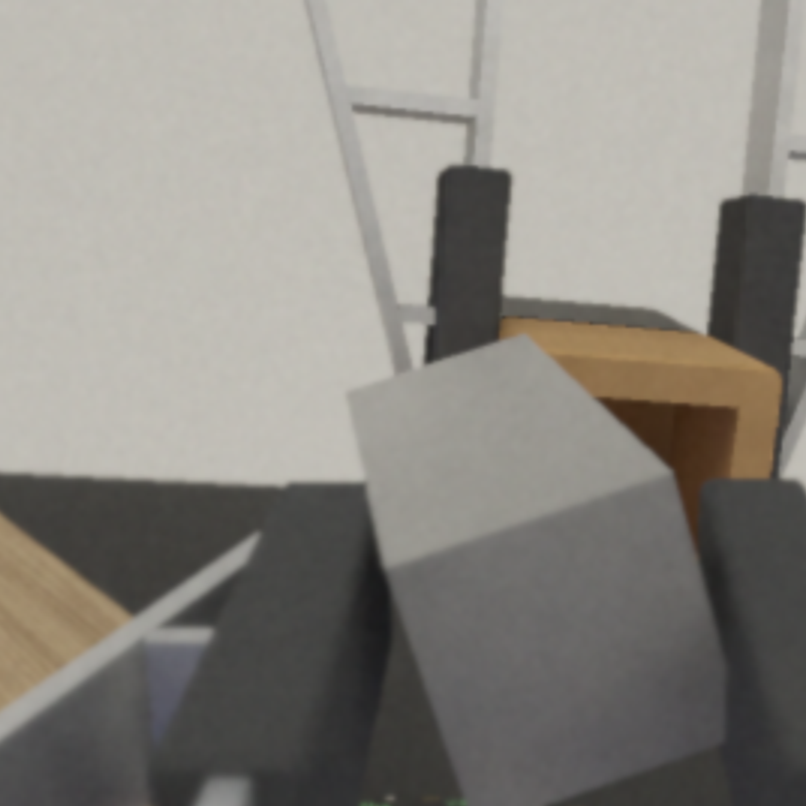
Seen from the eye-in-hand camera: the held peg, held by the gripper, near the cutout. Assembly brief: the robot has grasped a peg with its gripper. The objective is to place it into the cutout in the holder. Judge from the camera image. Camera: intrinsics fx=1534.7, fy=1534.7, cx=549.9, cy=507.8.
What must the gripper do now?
Turn the peg 23 degrees clockwise, as seen from its tail end. Shift the peg 17.3 mm right and 6.2 mm down in the image. Then guide it straight in.

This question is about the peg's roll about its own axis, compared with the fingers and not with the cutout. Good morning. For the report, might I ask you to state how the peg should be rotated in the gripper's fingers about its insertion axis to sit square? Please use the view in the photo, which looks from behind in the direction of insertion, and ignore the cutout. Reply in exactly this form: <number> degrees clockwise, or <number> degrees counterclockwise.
16 degrees clockwise

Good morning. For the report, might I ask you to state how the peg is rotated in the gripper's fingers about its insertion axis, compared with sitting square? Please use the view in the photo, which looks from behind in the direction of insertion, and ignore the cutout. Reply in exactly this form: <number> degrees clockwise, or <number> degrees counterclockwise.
16 degrees counterclockwise

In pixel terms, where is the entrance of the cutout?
(643,487)

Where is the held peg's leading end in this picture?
(463,449)

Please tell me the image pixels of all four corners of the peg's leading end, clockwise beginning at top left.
(344,391), (524,333), (576,505), (403,563)

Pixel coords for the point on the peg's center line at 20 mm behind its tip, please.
(496,513)

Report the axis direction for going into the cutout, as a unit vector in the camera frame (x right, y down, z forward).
[-0.16, -0.24, 0.96]

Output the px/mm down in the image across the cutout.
10.8

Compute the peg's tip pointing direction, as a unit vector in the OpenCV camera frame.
[-0.17, -0.25, 0.95]

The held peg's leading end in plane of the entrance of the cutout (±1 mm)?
No

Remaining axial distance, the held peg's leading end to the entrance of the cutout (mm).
10.6 mm

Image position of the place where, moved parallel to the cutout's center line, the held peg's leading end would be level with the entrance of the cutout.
(450,425)
